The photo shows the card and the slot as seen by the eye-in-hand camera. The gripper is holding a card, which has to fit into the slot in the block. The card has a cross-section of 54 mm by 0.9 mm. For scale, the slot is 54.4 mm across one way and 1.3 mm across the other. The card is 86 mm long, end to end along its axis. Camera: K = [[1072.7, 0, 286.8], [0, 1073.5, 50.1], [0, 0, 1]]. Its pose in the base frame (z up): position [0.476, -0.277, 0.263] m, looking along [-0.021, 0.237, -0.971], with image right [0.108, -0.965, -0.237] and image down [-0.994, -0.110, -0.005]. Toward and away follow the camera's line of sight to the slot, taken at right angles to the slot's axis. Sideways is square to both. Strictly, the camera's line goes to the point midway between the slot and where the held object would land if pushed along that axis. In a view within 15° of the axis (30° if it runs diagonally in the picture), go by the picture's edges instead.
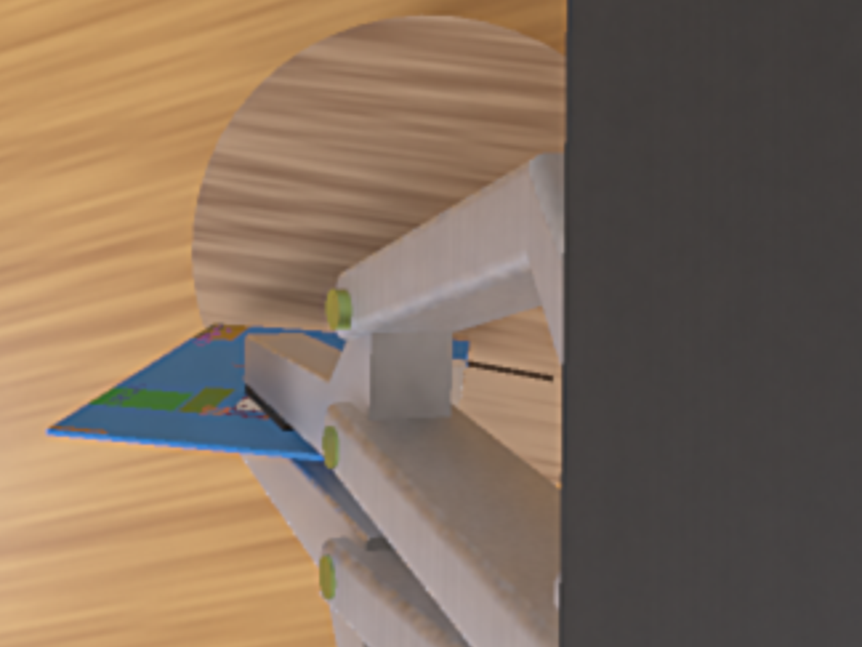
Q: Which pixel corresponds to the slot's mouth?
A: (419, 354)
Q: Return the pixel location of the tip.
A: (339, 334)
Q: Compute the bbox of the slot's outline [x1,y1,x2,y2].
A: [296, 330, 548, 380]
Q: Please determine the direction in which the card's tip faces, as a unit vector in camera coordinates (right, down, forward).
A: [0.20, 0.08, 0.98]
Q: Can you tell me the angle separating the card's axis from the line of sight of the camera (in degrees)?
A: 13 degrees
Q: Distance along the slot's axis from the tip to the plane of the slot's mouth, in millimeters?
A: 2.2 mm
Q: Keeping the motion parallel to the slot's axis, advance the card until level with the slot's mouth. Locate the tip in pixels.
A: (340, 331)
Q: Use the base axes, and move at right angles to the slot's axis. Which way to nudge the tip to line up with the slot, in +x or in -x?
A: -x
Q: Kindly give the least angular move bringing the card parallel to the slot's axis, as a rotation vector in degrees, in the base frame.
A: [-2, -5, 0]
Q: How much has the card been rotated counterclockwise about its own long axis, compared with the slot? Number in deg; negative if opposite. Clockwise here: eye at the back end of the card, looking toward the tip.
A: 6
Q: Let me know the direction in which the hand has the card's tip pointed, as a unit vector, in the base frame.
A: [-0.08, 0.03, -1.00]
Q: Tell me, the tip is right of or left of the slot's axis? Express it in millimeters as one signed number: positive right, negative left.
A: -16.2
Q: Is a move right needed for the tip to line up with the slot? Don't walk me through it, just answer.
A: yes
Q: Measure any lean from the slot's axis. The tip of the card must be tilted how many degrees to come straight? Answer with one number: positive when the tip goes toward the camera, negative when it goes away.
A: +5°
